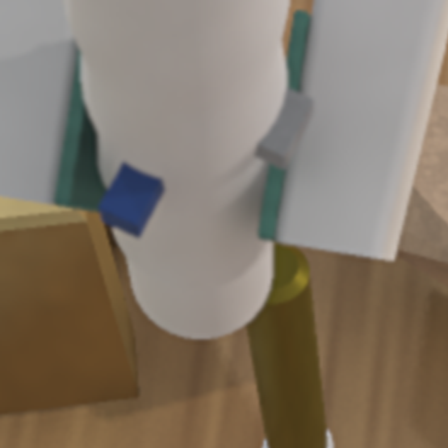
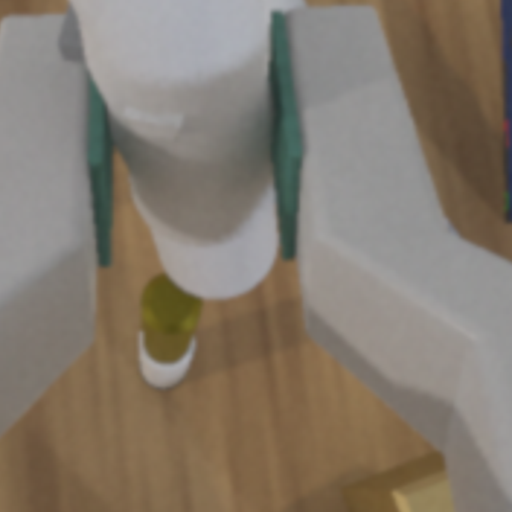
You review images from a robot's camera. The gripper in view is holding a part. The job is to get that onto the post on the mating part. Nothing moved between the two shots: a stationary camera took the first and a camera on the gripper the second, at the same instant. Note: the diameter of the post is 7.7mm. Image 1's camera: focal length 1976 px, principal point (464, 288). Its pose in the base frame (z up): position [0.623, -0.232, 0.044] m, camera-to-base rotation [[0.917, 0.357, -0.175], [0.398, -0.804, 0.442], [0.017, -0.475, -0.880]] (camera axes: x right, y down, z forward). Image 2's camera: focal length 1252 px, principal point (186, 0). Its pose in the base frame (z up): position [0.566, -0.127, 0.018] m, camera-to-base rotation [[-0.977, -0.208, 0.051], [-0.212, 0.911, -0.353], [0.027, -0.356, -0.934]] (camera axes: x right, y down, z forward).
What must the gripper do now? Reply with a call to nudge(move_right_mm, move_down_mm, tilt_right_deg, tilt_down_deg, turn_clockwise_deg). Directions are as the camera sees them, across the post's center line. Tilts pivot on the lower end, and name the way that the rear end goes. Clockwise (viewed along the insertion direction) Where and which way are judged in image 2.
nudge(-5.3, 6.0, 7, 10, 0)
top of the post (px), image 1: (272, 266)
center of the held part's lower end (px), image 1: (201, 272)
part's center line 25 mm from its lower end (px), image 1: (194, 187)
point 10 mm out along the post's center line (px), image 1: (265, 218)
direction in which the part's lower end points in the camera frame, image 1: [-0.10, 0.29, 0.95]
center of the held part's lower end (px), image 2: (217, 240)
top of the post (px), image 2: (171, 301)
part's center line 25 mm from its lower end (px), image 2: (200, 154)
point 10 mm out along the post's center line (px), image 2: (173, 290)
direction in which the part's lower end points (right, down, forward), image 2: [0.09, 0.51, 0.85]
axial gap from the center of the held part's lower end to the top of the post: 7.6 mm
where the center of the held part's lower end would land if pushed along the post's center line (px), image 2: (214, 251)
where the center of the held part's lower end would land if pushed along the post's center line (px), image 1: (209, 307)
